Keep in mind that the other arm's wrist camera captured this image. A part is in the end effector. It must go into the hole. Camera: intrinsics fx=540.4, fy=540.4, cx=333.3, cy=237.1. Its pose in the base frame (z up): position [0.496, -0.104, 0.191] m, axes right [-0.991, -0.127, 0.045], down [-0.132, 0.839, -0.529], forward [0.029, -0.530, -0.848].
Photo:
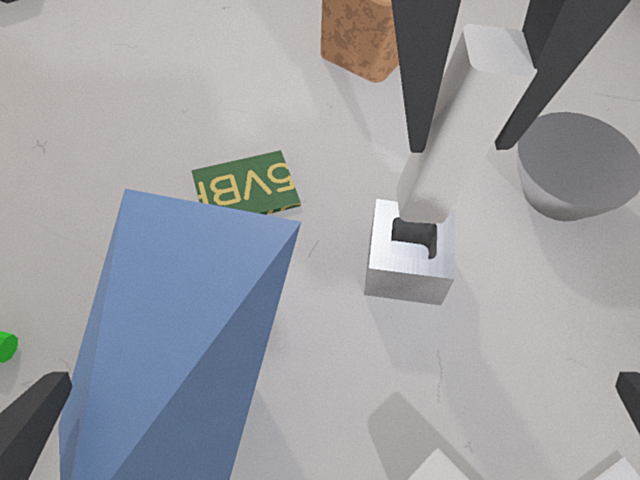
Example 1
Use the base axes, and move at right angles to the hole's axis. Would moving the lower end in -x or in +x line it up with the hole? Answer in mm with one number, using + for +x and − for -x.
-0.4

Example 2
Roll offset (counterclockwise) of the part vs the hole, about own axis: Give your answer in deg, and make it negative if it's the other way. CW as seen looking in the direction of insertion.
9

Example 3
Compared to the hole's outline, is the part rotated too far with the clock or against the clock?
against

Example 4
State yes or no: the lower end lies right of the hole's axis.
No

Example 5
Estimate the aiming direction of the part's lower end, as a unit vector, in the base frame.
[0.11, -0.01, -0.99]

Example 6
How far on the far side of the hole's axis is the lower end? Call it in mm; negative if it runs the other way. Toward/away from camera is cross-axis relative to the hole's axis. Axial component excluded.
3.7

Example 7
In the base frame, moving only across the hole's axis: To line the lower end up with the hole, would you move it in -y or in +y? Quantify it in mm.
3.9 mm +y

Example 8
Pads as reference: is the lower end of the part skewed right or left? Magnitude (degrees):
10 degrees left

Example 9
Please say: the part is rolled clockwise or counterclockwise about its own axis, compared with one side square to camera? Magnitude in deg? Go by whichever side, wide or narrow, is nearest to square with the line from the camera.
28 degrees counterclockwise
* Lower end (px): [420, 202]
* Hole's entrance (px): [413, 237]
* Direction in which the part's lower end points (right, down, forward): [-0.15, 0.50, 0.85]
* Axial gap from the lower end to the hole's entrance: 12.0 mm
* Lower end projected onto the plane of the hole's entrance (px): [413, 226]
